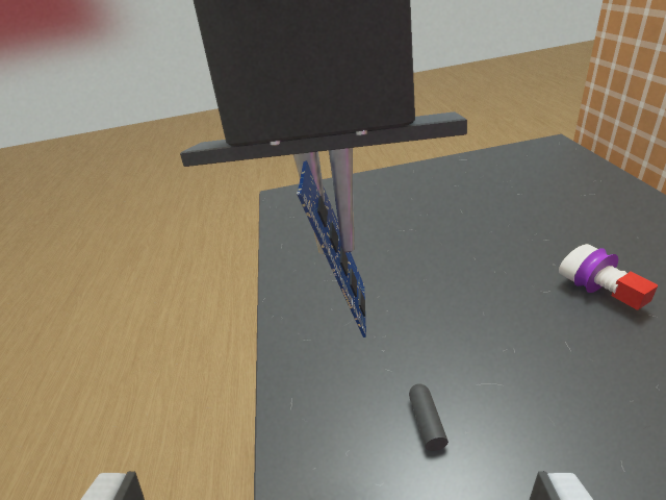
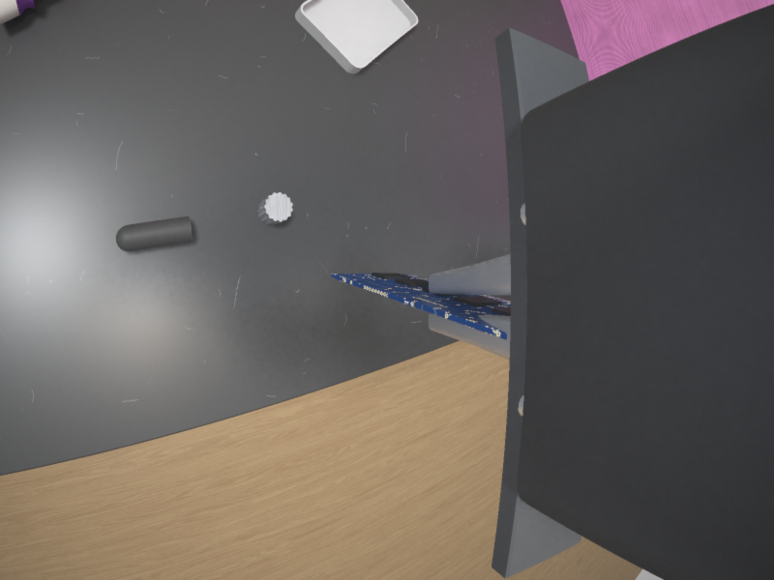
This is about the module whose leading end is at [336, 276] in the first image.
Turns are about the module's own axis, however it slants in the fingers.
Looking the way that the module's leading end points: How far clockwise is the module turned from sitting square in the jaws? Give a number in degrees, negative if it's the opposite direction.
11

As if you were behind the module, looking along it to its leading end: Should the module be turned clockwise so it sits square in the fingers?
No

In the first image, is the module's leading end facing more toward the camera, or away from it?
Toward

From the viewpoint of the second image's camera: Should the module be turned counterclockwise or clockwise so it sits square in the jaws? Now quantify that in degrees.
11° counterclockwise

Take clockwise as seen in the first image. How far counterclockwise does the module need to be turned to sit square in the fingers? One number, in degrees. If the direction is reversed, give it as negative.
-11
